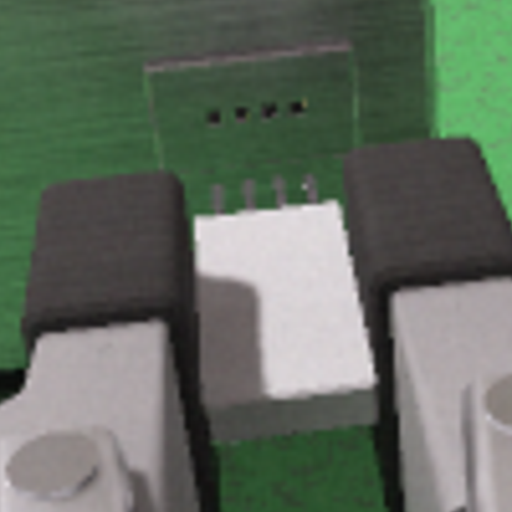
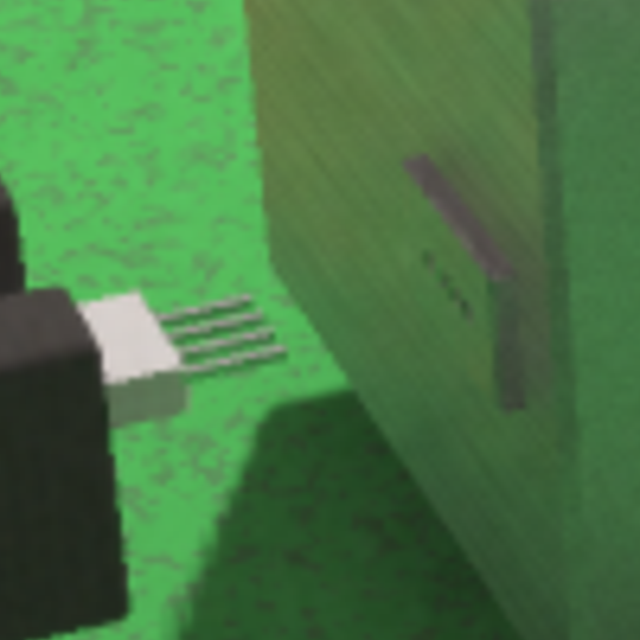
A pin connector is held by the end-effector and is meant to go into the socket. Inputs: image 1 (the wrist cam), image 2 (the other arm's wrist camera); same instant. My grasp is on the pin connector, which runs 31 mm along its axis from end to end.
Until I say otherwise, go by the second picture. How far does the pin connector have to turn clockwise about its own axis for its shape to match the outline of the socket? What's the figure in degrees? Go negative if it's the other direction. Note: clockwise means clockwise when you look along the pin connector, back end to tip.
0
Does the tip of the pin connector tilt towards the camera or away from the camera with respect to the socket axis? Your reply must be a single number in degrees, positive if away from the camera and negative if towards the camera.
0
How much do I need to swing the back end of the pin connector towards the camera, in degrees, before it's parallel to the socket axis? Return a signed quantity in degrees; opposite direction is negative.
0
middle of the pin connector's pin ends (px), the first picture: (263, 182)
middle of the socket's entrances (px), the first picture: (255, 113)
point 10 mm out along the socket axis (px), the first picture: (261, 165)
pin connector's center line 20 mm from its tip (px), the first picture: (280, 319)
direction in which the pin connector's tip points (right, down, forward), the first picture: [-0.12, -0.53, 0.84]
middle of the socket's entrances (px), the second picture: (447, 285)
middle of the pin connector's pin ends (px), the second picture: (268, 326)
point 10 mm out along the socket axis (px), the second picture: (308, 317)
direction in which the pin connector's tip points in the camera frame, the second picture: [0.95, -0.21, 0.24]
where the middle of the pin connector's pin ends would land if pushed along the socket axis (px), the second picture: (447, 285)
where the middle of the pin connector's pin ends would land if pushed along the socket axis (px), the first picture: (255, 113)
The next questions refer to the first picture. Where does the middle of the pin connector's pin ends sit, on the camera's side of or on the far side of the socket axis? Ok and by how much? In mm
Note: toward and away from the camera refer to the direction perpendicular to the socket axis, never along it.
0.1 mm to the far side
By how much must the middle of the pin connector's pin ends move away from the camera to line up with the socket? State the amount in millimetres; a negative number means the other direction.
-0.1
